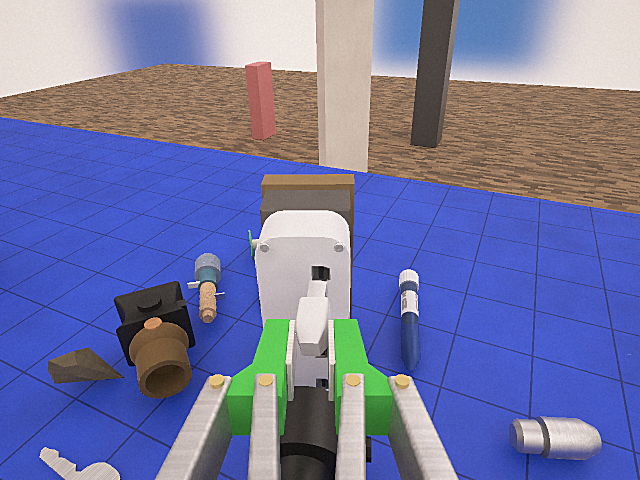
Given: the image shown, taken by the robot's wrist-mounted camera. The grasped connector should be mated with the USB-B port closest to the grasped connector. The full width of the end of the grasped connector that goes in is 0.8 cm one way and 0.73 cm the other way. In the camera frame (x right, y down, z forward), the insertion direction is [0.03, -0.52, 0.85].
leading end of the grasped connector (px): (319, 286)
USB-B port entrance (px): (320, 274)
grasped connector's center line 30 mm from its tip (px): (311, 343)
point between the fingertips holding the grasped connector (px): (311, 337)
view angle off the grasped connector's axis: 47°
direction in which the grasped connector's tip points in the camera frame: [0.10, -0.65, 0.75]
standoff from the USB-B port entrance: 12.7 mm
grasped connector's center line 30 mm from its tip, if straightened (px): (316, 334)
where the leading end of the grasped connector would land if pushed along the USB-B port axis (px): (320, 269)
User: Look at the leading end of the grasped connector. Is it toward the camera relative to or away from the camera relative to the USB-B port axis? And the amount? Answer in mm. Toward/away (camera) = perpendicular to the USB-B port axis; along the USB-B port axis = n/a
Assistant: toward, 2.5 mm
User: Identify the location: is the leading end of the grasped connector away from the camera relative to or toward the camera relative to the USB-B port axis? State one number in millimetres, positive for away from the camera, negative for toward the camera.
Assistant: -2.5
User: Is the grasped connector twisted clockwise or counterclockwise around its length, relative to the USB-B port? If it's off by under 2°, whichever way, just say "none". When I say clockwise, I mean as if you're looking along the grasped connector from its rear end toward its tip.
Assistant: counterclockwise
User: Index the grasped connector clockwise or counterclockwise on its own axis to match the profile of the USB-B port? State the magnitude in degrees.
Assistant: clockwise, 6°
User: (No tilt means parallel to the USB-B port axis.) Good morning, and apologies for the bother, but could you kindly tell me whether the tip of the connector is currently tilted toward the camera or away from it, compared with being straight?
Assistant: Toward
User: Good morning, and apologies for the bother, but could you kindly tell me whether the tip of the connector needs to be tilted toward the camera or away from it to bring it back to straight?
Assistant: Away
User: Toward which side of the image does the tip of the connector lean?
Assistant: Right
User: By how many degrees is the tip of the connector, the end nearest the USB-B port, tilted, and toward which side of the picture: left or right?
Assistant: 4° to the right
